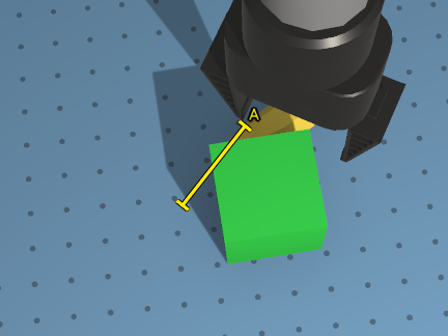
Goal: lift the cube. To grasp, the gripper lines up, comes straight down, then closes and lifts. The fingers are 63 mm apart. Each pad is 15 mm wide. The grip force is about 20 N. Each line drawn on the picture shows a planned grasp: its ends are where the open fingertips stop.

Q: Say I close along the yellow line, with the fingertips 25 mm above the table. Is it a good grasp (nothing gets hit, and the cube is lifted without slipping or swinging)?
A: No.
